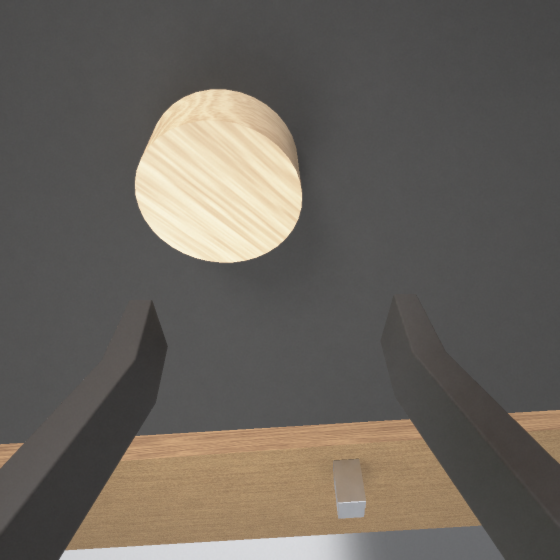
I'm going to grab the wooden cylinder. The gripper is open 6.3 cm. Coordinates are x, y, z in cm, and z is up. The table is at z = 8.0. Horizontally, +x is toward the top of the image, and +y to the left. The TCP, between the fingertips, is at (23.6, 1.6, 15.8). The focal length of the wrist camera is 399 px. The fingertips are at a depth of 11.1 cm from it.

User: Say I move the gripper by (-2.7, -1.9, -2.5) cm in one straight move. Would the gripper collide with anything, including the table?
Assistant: No.

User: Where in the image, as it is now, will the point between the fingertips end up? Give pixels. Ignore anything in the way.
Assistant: (324, 314)

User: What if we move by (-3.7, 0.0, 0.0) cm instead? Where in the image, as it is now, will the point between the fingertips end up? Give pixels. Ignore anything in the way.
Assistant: (275, 390)

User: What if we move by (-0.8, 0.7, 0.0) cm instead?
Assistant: (251, 339)

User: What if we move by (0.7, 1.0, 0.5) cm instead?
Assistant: (233, 320)

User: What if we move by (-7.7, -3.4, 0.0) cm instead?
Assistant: (357, 437)
